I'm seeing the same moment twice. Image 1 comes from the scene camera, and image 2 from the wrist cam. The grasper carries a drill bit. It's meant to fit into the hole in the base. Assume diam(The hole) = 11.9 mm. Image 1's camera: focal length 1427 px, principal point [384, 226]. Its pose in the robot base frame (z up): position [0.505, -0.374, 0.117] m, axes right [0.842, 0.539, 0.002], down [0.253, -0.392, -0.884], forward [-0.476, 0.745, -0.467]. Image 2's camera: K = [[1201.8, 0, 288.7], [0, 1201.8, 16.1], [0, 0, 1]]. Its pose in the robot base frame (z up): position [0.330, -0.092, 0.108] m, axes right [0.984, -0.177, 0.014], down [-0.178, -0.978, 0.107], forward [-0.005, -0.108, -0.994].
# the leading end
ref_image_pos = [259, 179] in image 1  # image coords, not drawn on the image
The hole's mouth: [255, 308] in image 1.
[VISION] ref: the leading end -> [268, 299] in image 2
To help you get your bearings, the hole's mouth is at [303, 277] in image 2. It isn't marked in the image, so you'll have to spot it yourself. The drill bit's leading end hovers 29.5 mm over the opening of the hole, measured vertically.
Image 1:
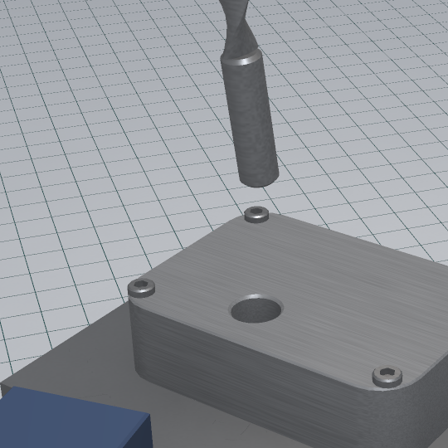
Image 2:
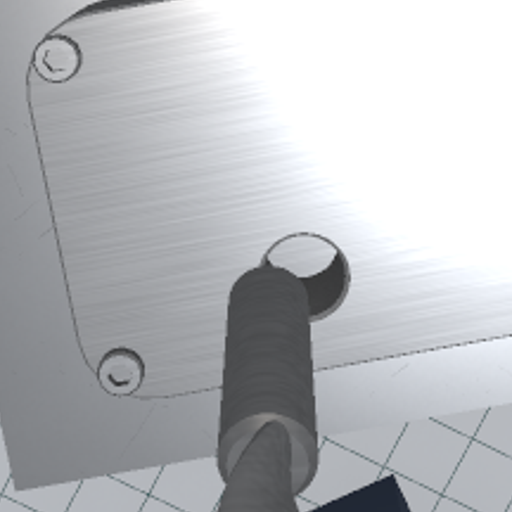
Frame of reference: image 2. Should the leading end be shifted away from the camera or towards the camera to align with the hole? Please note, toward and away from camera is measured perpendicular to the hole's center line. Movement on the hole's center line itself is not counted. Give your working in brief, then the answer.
Image 2: leading end at [268, 299], hole at [303, 277]
Image 1: leading end at [259, 179], hole at [255, 308]
Let g be the gap along the axis, d the offset away from image 2's camera, and s the offset to the right in image 2
s ≈ -4.6 mm
In image 2 it looks 2.1 mm out along the axis: 0.32 g + 0.95 d + 0.04 s = 2.1
In image 1 it looks 29.7 mm out along the axis: 0.86 g - 0.35 d - 0.37 s = 29.7
Solving: g = 29.5 mm, d = -7.5 mm
Answer: away
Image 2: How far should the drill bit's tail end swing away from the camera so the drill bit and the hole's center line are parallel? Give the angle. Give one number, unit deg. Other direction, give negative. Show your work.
If it were straight, the drill bit would be seen about 19° from end-on
It's seen about 27° from end-on
Its tail end leans 27 - 19 = 8° away from the camera, so its leading end points towards the camera
Answer: -8
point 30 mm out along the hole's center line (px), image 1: [250, 194]
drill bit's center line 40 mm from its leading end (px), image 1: [235, 21]
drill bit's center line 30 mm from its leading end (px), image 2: [267, 448]
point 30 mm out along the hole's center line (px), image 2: [310, 361]
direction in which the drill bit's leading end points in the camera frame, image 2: [-0.02, -0.23, 0.97]
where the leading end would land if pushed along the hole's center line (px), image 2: [269, 227]
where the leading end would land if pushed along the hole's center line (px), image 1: [264, 289]
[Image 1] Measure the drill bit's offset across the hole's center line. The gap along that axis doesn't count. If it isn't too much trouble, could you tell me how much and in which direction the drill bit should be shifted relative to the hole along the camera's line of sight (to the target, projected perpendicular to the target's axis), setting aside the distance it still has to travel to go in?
8.5 mm toward the camera
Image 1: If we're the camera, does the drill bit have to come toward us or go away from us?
toward us
